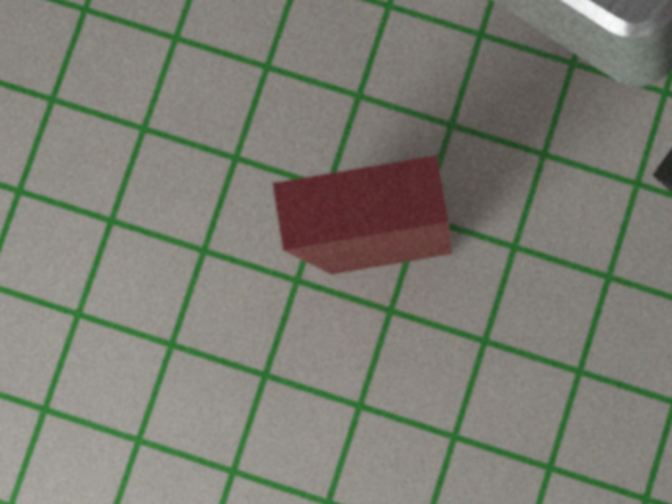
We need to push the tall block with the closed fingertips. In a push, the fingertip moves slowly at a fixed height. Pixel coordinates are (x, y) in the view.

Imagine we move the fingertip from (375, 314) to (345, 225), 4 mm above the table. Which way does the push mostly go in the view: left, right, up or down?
up

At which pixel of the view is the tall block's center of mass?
(376, 223)

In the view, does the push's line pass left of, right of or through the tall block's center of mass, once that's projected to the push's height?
Left of it

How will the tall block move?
It slides, and turns clockwise by about 30° (seen from above).
